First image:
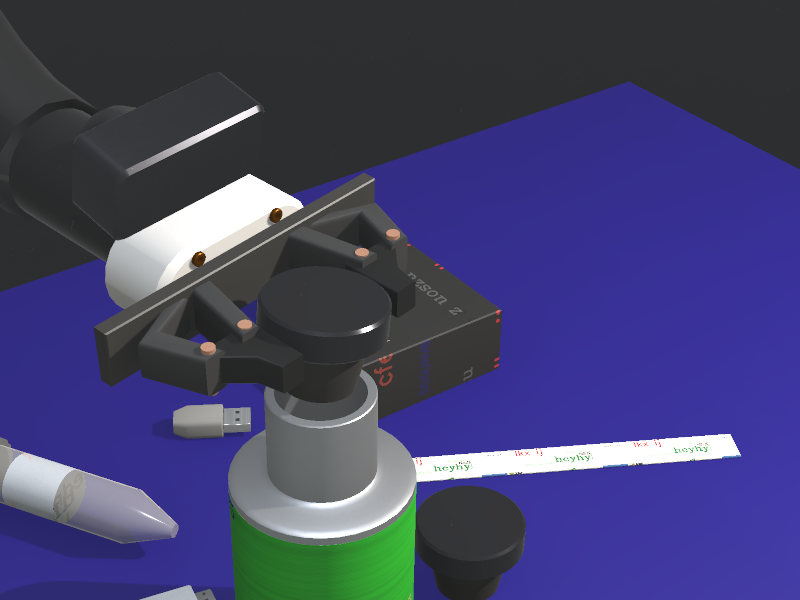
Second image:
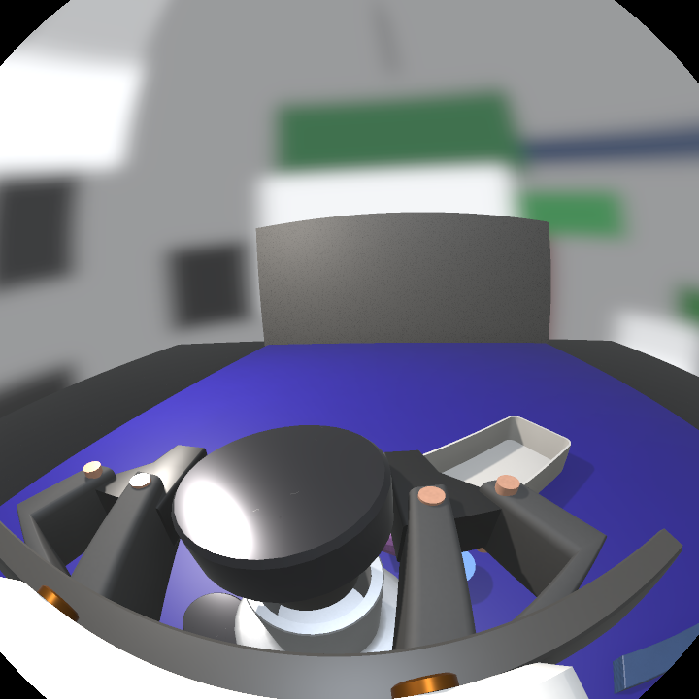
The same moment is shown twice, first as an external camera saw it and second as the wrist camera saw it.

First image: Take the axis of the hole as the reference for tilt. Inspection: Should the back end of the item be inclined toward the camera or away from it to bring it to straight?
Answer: The back end should be inclined 2.5° toward the camera.
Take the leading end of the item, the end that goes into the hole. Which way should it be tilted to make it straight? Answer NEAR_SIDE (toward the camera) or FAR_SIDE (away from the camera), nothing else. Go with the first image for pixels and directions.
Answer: FAR_SIDE
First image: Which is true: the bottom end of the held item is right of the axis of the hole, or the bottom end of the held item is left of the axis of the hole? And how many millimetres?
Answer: Left, 1 mm
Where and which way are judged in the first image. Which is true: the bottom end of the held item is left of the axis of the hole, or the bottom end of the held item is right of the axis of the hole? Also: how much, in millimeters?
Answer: Left, 1 mm
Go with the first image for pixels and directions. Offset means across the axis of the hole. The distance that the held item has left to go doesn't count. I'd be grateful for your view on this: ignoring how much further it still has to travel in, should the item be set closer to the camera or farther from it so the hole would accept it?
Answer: closer
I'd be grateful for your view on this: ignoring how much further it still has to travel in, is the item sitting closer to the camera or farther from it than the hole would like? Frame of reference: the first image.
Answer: farther
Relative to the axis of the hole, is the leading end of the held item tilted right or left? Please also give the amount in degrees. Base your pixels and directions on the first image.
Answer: Left, 4.8°
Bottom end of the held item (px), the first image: (318, 381)
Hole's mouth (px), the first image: (321, 391)
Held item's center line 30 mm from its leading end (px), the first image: (325, 301)
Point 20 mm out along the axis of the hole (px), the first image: (320, 341)
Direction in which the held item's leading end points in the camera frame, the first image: [-0.09, 0.85, 0.51]
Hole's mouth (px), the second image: (311, 573)
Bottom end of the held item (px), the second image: (309, 569)
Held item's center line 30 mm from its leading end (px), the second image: (276, 479)
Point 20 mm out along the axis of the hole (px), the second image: (300, 526)
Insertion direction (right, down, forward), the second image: [0.05, 0.97, 0.25]
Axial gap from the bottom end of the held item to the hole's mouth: 4 mm
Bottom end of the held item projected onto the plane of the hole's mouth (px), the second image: (311, 576)
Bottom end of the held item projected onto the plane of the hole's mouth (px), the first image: (318, 390)
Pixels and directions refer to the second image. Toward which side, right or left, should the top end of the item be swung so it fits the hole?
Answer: right
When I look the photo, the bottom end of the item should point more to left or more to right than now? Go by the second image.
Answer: left
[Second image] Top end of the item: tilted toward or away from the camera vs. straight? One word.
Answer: away
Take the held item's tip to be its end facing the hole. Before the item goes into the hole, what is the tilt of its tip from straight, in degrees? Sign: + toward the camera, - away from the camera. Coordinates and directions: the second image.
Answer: +2.8°
